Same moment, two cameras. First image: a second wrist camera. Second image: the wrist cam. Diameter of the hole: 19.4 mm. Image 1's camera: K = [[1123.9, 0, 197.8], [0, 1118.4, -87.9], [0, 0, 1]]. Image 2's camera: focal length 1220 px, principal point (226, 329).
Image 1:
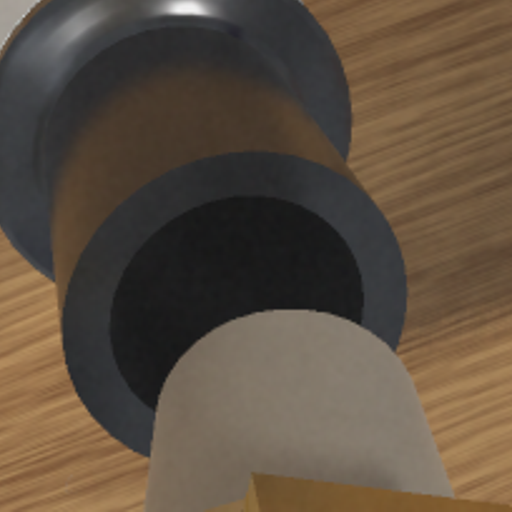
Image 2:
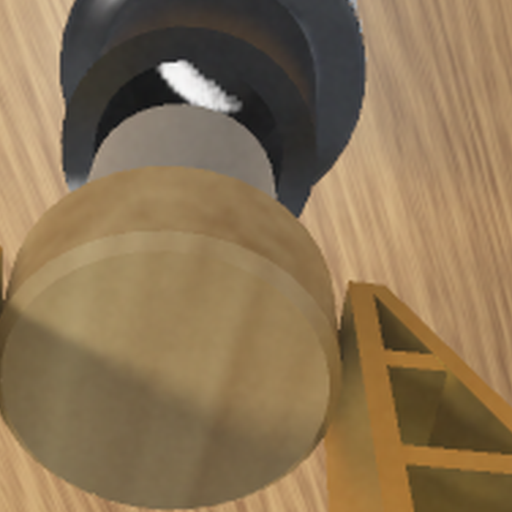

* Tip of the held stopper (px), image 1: (288, 425)
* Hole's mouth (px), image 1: (239, 315)
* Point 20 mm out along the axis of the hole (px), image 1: (313, 506)
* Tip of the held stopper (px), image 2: (182, 188)
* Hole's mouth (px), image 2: (188, 156)
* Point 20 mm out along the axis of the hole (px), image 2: (167, 224)
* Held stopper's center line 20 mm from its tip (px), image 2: (171, 310)
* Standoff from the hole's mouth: 12 mm
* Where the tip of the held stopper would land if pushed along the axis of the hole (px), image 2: (193, 150)
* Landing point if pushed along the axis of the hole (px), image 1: (247, 321)
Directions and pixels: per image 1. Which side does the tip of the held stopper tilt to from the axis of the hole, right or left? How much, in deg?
10.5° right
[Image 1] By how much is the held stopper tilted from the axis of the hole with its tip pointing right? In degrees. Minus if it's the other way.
10.5
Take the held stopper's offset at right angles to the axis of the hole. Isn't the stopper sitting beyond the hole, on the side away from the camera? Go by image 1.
Yes
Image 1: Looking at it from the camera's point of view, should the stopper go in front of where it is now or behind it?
front
